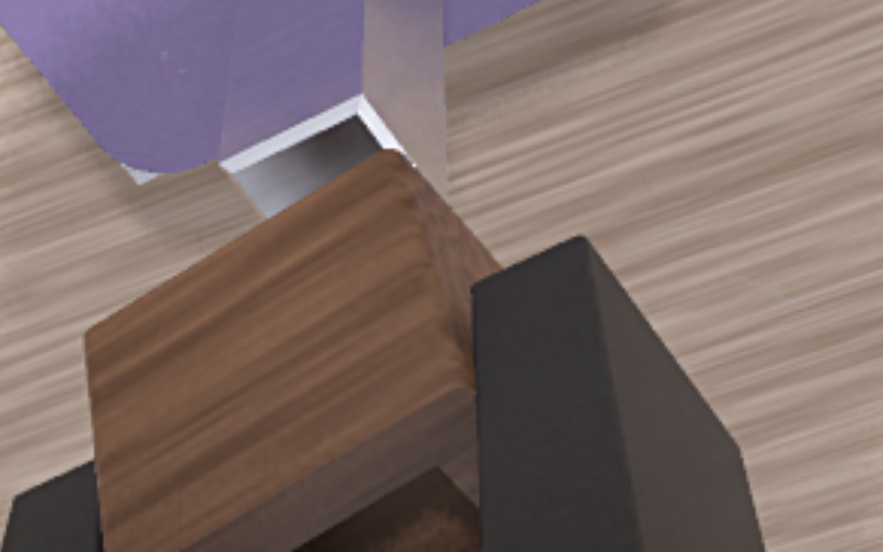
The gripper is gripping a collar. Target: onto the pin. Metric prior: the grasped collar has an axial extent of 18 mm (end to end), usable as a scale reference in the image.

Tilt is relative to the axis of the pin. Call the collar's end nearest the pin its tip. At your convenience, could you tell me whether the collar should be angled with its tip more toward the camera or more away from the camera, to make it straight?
Away
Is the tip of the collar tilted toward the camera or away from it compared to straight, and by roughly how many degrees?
Toward the camera, 3°
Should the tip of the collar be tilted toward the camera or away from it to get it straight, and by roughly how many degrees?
Away from the camera, 3°
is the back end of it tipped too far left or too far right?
right
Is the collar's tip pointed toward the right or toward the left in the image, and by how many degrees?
Toward the left, 12°
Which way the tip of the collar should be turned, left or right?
It should be turned to the right.
